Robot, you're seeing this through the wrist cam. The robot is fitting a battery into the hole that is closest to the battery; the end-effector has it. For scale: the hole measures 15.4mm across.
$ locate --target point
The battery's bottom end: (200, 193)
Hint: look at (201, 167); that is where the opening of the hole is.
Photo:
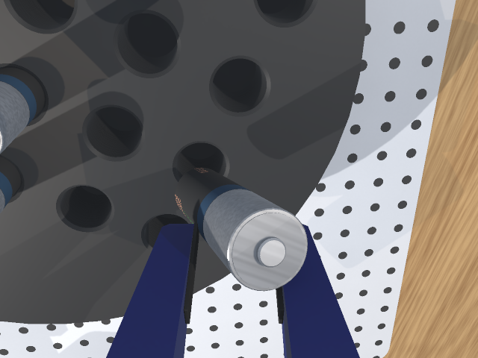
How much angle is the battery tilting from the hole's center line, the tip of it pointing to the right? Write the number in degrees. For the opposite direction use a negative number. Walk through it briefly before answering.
Tip at (200, 193)
50 mm back along its center line: (269, 250)
If it were straight, that would be at (209, 337)
The difference has a component of 63.9 px to the right
At about 5.95 px/mm, that's 63.9 / 5.95 = 10.7 mm
Its tail end leans asin(10.7 / 50) = 12° that way, so its tip points to the left
=> -12

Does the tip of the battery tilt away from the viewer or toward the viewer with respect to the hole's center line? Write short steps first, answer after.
Tip at (200, 193)
50 mm back along its center line: (269, 250)
If it were straight, that would be at (209, 337)
The difference has a component of 66.1 px toward the viewer
At about 4.48 px/mm, that's 66.1 / 4.48 = 14.8 mm
Its tail end leans asin(14.8 / 50) = 17° that way, so its tip points away from the viewer
=> Away

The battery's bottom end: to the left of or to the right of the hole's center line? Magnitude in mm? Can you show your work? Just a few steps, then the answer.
Tip at (200, 193), hole at (201, 167)
Gap along the axis ≈ 13.6 mm
Pushed straight in, it lands at (199, 170)
Its miss has a component of 2.0 px to the left
Scale that way ≈ 3.31 px/mm
Offset = 2.0 / 3.31 = 0.6 mm
=> Left, 0.6 mm

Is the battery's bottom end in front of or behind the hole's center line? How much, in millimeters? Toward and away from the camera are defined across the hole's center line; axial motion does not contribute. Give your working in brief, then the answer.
Tip at (200, 193), hole at (201, 167)
Gap along the axis ≈ 13.6 mm
Pushed straight in, it lands at (199, 170)
Its miss has a component of 3.5 px away from the viewer
Scale that way ≈ 2.94 px/mm
Offset = 3.5 / 2.94 = 1.2 mm
=> Behind, 1.2 mm

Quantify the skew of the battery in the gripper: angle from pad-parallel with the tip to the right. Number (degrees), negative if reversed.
-18
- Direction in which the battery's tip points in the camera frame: [-0.31, -0.16, 0.94]
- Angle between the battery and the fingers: 33 deg
